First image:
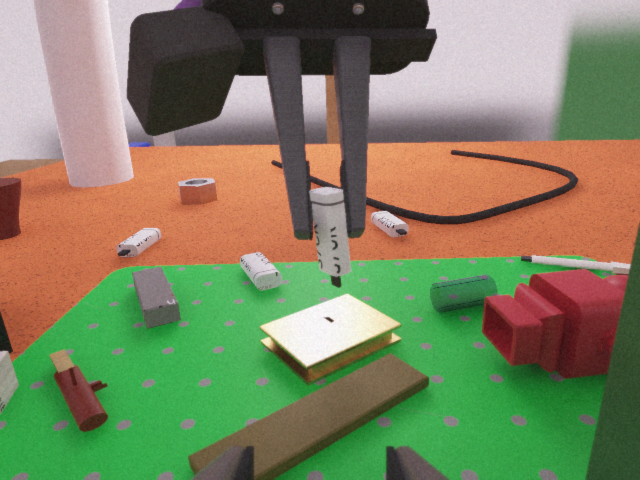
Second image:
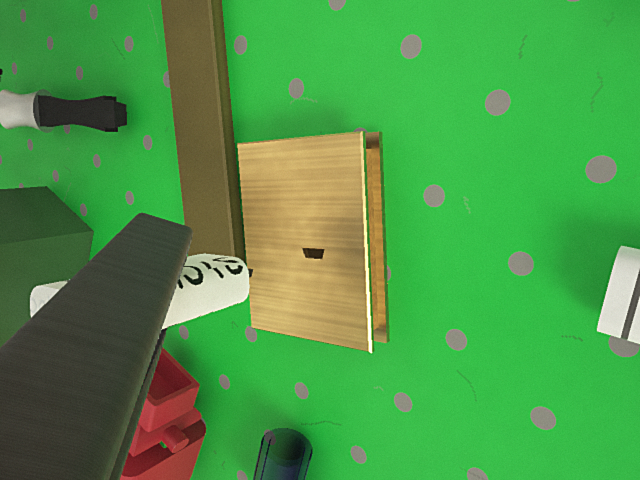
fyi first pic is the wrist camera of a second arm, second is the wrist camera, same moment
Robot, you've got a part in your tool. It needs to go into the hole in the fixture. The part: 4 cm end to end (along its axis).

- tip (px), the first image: [337, 285]
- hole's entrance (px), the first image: [329, 319]
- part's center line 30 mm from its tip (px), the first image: [328, 215]
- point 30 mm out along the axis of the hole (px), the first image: [327, 254]
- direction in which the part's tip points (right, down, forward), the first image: [0.12, 0.95, 0.30]
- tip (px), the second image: [243, 271]
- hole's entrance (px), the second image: [313, 253]
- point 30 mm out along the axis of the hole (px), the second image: [213, 282]
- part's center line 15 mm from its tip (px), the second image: [189, 285]
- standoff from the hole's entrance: 17 mm
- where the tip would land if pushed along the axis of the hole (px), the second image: [296, 256]
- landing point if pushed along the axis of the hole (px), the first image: [338, 323]

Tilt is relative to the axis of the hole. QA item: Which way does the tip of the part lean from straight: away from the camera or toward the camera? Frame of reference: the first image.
The tip leans 2.6° toward the camera.

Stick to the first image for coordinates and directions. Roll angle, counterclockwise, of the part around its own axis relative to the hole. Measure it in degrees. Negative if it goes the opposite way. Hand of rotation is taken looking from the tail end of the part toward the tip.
-2.0

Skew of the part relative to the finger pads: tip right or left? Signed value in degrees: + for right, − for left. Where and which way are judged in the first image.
6.2

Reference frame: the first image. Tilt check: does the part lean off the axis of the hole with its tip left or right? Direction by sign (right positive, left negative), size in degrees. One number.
4.6

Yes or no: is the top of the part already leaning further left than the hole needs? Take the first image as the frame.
yes

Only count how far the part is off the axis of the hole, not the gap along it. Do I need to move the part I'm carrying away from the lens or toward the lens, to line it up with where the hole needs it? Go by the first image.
I need to move it away from the lens.

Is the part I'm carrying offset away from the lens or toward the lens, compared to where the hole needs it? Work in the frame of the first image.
It's offset toward the lens.
